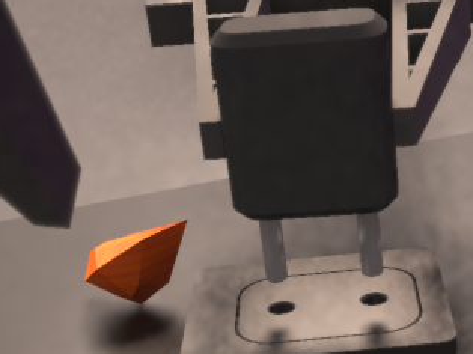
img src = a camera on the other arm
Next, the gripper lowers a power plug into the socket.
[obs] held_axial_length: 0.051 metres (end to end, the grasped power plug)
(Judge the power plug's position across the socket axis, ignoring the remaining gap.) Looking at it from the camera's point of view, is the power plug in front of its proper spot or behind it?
front
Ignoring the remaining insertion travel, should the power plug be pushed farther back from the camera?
Yes.
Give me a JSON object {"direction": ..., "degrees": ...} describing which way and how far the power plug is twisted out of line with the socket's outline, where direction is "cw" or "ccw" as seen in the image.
{"direction": "cw", "degrees": 4.4}
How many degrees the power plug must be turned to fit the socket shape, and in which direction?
4.4° counterclockwise
